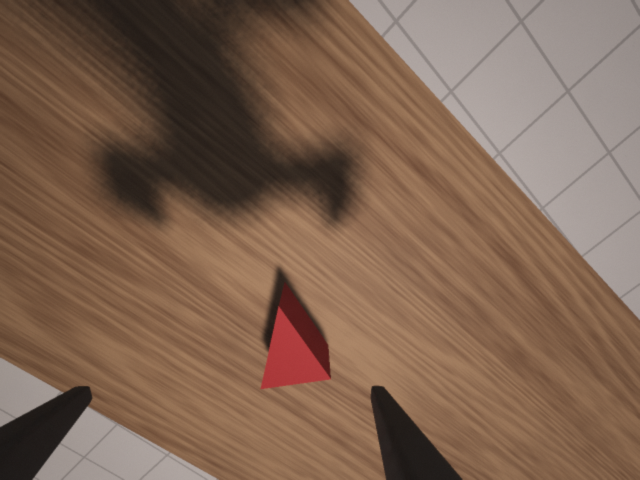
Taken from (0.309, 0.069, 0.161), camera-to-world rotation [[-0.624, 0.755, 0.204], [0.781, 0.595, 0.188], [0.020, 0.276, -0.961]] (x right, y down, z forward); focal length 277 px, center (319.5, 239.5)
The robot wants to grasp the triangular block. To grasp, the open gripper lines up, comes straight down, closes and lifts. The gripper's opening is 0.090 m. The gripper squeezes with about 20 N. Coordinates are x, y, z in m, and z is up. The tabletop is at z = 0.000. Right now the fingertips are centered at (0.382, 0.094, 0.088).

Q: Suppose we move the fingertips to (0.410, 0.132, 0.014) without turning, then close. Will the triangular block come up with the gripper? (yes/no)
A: yes

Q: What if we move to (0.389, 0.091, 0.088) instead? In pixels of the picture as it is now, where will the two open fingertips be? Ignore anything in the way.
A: (72, 402) and (349, 401)

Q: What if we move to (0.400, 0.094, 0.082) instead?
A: (81, 410) and (335, 410)
